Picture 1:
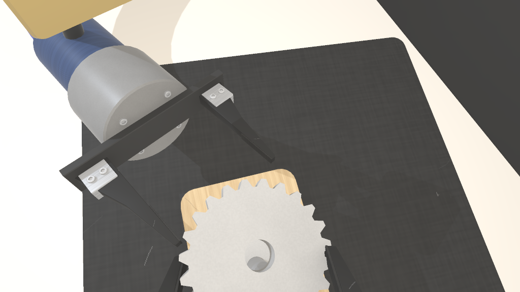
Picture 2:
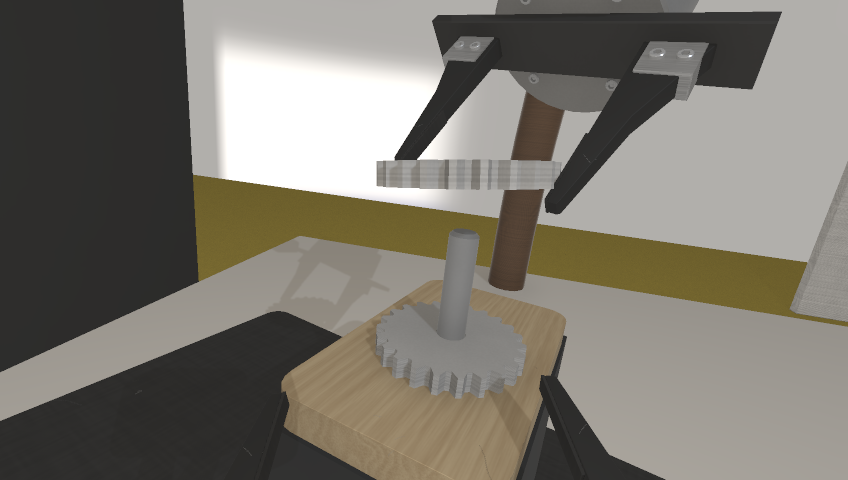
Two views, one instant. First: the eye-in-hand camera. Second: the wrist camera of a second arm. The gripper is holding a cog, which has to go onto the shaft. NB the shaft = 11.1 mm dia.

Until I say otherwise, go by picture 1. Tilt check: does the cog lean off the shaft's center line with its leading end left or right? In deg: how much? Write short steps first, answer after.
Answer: Leading end at [255, 254]
10 mm back along its center line: [261, 256]
If it were straight, that would be at [257, 255]
The difference has a component of 3.8 px right
At about 2.75 px/mm, that's 3.8 / 2.75 = 1.4 mm
Its back end leans asin(1.4 / 10) = 8° that way, so its leading end points left
So: Left, 8°
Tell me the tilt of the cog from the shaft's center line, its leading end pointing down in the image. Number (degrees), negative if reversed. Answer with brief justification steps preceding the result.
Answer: Leading end at [255, 254]
10 mm back along its center line: [261, 256]
If it were straight, that would be at [257, 255]
The difference has a component of 0.4 px down in the image
At about 2.95 px/mm, that's 0.4 / 2.95 = 0.1 mm
Its back end leans asin(0.1 / 10) = 1° that way, so its leading end points up in the image
So: -1
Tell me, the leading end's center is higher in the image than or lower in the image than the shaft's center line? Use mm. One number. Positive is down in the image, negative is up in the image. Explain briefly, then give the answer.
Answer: Leading end at [255, 254], shaft at [262, 275]
Gap along the axis ≈ 17.5 mm
Pushed straight on, it lands at [253, 252]
Its miss has a component of 22.2 px up in the image
Scale that way ≈ 2.4 px/mm
Offset = 22.2 / 2.4 = 9.2 mm
So: -9.2
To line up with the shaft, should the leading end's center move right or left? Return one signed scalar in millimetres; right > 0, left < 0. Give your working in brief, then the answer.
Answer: Leading end at [255, 254], shaft at [262, 275]
Gap along the axis ≈ 17.5 mm
Pushed straight on, it lands at [253, 252]
Its miss has a component of 9.0 px left
Scale that way ≈ 2.23 px/mm
Offset = 9.0 / 2.23 = 4.0 mm
So: 4.0
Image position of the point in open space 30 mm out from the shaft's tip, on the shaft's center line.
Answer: [269, 284]
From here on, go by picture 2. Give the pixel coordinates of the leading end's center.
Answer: [465, 186]
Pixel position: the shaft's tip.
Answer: [464, 231]
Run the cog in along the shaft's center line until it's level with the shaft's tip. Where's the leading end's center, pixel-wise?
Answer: [458, 237]
